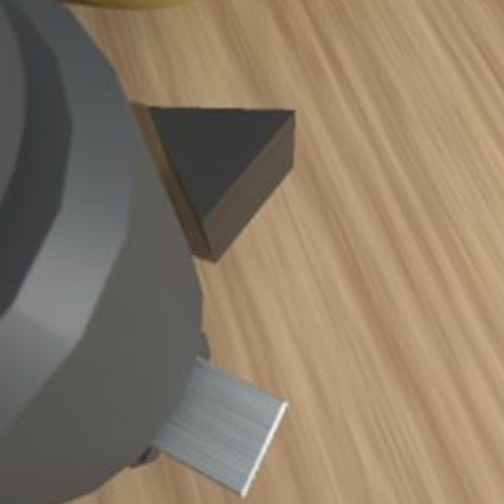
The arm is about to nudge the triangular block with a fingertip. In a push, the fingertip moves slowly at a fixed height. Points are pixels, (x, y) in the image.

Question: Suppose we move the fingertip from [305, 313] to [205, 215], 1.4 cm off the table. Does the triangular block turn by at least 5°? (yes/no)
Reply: yes
